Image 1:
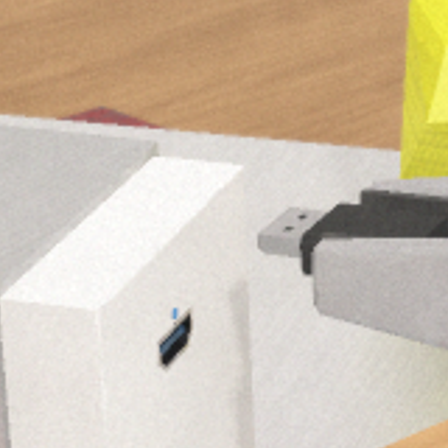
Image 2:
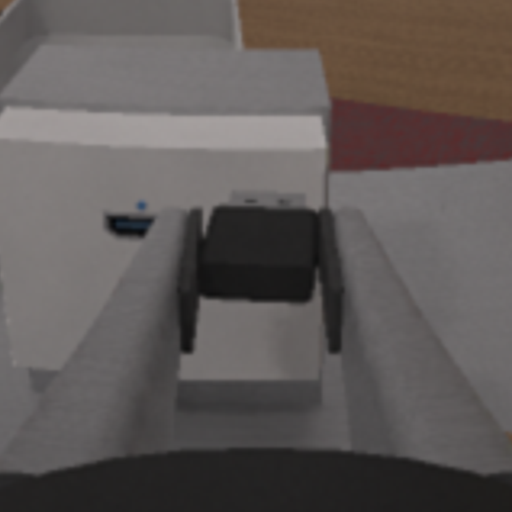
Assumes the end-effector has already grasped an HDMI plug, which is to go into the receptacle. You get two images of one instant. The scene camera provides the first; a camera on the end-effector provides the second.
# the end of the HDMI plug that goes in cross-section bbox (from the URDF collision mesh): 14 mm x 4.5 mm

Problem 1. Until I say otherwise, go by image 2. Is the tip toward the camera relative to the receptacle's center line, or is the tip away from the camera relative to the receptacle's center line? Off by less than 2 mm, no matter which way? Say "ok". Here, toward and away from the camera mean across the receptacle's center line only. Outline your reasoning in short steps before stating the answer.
Image 2: tip at [269, 201], receptacle at [142, 227]
Image 1: tip at [273, 231], receptacle at [175, 341]
Let g be the gap along the axis, d the offset away from image 2's camera, and s the offset to the right in image 2
s ≈ 23.8 mm
In image 2 it looks -10.6 mm out along the axis: 0.51 g + 0.85 d - 0.11 s = -10.6
In image 1 it looks 14.9 mm out along the axis: 0.94 g + 0.1 d + 0.33 s = 14.9
Solving: g = 9.1 mm, d = -14.8 mm
Answer: toward
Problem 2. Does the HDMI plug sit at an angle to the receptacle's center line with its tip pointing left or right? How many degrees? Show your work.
Tip at [269, 201]
20 mm back along its center line: [260, 254]
If it were straight, that would be at [270, 255]
The difference has a component of 10.1 px left
At about 6.0 px/mm, that's 10.1 / 6.0 = 1.7 mm
Its rear end leans asin(1.7 / 20) = 5° that way, so its tip points right
Answer: 5 degrees right
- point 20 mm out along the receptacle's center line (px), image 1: [287, 354]
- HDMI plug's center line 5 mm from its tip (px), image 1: [299, 235]
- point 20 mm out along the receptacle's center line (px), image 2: [129, 278]
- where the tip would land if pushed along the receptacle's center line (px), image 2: [268, 180]
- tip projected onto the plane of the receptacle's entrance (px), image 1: [223, 226]
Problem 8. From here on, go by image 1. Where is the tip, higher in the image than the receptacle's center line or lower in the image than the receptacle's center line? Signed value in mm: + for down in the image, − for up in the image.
-21.0
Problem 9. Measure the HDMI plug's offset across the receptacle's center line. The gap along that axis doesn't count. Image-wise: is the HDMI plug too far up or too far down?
Too far up
